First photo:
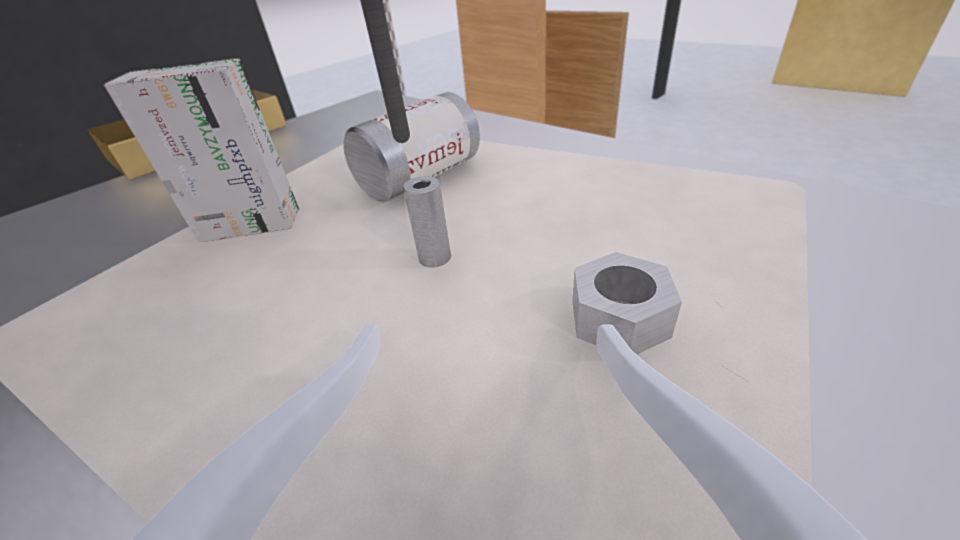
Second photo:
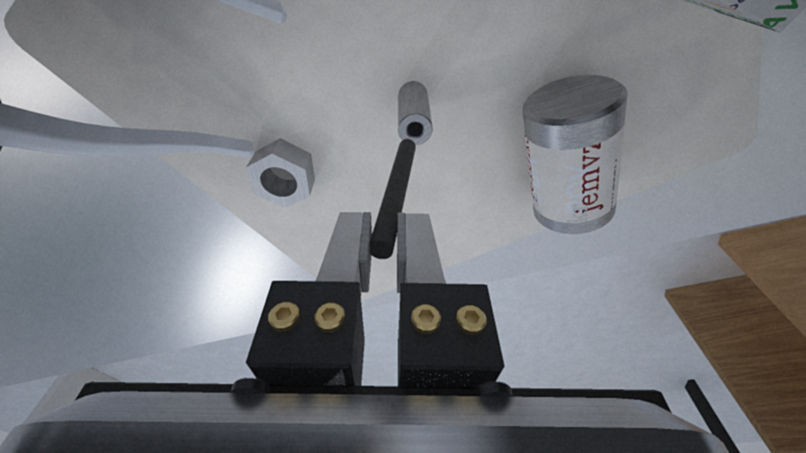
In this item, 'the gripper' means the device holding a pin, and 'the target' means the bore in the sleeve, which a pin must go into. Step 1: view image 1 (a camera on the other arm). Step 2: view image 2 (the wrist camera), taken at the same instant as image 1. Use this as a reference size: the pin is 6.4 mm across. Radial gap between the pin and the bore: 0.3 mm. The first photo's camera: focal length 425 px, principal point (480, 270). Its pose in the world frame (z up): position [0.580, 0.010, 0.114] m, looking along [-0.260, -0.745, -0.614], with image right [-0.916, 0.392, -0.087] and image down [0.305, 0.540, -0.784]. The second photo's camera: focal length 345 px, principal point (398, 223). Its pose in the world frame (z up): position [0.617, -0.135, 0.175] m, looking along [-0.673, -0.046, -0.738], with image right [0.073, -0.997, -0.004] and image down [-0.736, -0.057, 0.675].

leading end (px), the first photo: (403, 141)
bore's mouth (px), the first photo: (421, 184)
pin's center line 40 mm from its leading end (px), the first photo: (376, 21)
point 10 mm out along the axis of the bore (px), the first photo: (416, 160)
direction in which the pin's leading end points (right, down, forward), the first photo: [0.07, 0.69, 0.72]
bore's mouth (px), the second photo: (415, 130)
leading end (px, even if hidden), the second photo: (408, 143)
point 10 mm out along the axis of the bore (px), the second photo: (416, 141)
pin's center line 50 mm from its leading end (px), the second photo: (386, 226)
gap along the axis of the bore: 20 mm
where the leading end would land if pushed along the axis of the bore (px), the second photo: (407, 119)
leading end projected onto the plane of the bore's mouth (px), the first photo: (412, 190)

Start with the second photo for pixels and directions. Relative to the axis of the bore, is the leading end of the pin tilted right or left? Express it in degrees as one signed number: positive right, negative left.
+7.5

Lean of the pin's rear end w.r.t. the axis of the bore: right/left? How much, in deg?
left, 7.5°

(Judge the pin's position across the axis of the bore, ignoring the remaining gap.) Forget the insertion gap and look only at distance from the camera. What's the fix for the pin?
Move it away from the camera.

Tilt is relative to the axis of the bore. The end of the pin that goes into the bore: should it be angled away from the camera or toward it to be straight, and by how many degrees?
Toward the camera, 3.6°

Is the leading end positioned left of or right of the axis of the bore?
left
